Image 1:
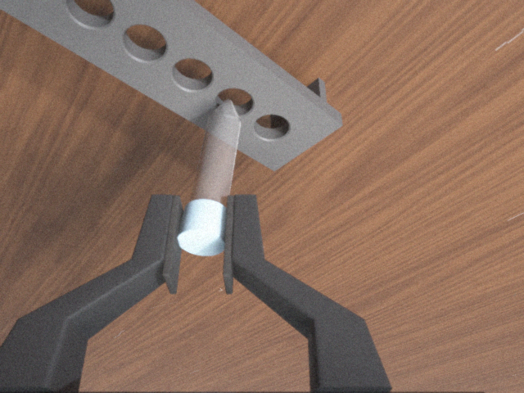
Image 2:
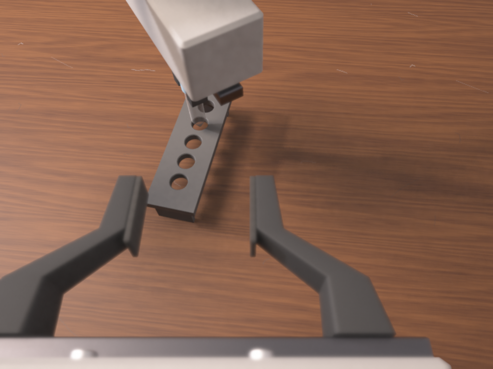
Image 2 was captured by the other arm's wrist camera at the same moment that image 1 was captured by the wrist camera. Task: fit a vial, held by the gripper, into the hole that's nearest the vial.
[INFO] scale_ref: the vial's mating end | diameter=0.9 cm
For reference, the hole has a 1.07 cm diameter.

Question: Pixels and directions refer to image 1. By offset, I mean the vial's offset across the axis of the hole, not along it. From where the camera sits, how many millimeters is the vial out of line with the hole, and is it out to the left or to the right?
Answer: 1.7 mm, to the left
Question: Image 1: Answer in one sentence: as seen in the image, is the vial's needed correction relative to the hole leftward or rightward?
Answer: Its needed correction is rightward.
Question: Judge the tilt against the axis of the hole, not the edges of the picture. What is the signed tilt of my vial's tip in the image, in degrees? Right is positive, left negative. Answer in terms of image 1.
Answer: 5°
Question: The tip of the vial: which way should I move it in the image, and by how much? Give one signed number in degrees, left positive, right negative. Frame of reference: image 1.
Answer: 5°
